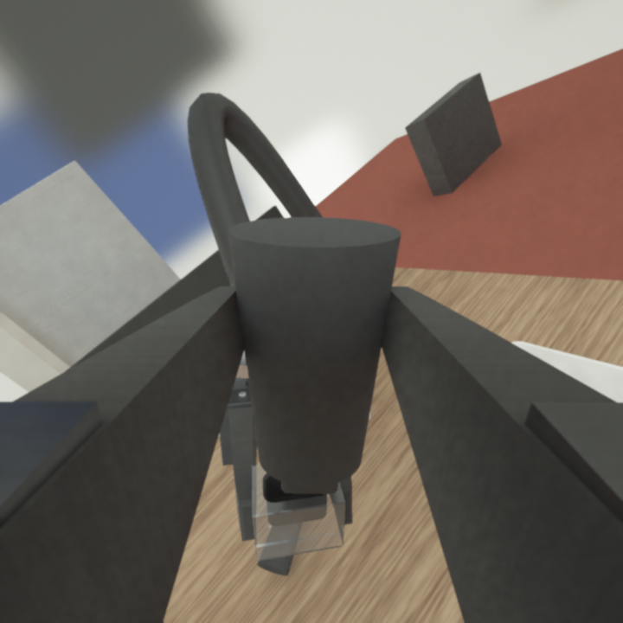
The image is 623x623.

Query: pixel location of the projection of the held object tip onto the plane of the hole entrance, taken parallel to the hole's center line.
(309, 491)

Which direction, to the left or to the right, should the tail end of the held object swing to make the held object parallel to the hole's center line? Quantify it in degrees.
1° left

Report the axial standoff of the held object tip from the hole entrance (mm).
4.4

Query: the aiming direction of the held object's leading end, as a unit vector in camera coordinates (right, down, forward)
[-0.01, 0.88, 0.48]

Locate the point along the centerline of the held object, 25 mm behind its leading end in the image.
(310, 430)

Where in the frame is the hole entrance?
(296, 482)

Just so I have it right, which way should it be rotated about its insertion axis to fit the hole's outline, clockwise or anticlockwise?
Anticlockwise

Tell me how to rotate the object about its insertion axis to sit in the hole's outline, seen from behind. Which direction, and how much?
Counterclockwise, 9 degrees

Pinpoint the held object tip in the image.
(309, 482)

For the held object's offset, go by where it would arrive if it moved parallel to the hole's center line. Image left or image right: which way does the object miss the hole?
Image right

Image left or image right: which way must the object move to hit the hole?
Image left

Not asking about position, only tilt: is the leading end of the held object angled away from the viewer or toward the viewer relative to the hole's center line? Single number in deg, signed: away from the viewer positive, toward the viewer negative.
6

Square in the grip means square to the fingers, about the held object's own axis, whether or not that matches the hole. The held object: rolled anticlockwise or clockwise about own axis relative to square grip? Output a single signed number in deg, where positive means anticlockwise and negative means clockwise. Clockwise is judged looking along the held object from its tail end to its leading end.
0

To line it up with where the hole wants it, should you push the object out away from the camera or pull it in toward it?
Push out

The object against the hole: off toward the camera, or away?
toward the camera

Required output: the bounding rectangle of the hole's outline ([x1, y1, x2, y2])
[265, 466, 328, 501]

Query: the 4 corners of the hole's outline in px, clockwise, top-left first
(265, 473), (322, 466), (328, 492), (266, 501)
